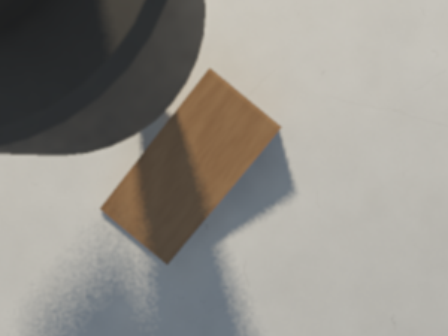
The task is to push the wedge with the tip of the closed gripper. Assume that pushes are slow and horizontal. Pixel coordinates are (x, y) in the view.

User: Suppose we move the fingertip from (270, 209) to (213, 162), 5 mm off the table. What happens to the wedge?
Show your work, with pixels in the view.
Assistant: In the view, it goes mostly left.
The center of mass is at (203, 151).
The push's line passes through the center of mass.
Pushing left, through the center of mass, slides it with almost no turn.
Answer: It slides along with almost no turn.
